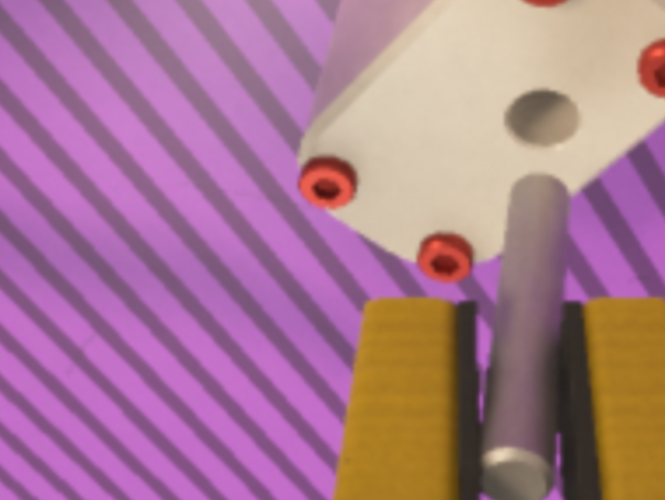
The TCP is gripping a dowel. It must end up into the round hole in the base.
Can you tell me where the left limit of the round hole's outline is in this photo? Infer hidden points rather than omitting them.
[507, 119]

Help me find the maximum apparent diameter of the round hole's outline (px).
73

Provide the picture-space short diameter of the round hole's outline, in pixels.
56

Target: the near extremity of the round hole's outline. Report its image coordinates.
[545, 92]

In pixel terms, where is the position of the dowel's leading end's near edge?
[541, 174]

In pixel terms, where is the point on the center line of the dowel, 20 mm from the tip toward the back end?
[527, 326]

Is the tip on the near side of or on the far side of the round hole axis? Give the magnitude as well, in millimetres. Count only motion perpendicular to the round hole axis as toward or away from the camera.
1.3 mm to the far side

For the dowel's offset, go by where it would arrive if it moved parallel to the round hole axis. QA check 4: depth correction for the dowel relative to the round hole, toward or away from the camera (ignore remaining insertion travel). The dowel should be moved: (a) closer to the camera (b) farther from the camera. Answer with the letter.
a

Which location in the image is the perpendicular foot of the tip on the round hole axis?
[541, 185]

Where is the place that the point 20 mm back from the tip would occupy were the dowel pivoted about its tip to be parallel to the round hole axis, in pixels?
[532, 350]

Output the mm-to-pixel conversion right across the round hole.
9.6

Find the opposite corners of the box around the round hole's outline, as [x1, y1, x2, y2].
[507, 92, 580, 148]

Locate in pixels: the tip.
[540, 194]

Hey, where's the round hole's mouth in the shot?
[544, 120]

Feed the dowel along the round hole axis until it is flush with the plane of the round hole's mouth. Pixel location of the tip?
[543, 130]

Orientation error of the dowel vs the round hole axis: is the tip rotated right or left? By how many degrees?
1 degree right

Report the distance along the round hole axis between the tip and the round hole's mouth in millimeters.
10.1 mm

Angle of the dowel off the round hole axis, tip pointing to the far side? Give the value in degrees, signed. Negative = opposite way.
+8

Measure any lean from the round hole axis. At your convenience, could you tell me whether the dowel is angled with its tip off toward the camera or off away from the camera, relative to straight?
Away
